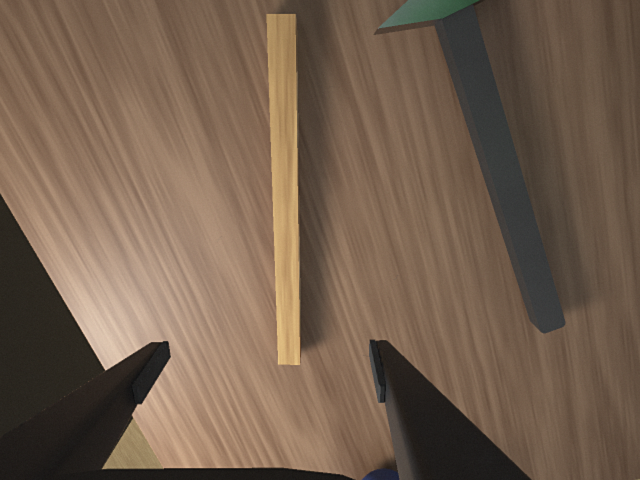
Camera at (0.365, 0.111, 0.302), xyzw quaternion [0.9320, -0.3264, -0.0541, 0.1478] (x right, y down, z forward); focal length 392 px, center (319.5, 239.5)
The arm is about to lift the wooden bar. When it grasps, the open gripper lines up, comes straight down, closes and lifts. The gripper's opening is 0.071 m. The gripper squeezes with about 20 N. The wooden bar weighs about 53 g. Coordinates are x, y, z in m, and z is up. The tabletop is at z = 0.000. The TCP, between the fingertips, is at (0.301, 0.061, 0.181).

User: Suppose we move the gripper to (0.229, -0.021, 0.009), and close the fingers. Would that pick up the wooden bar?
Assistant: Yes

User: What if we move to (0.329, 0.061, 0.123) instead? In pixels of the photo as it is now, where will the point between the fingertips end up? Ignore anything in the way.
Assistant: (328, 248)

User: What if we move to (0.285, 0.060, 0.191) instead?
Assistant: (233, 389)

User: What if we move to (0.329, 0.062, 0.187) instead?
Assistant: (327, 307)

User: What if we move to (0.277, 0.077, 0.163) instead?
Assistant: (203, 324)

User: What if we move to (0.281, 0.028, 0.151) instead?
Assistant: (290, 380)

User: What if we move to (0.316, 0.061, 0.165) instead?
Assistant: (304, 303)

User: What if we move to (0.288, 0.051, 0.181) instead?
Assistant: (260, 384)
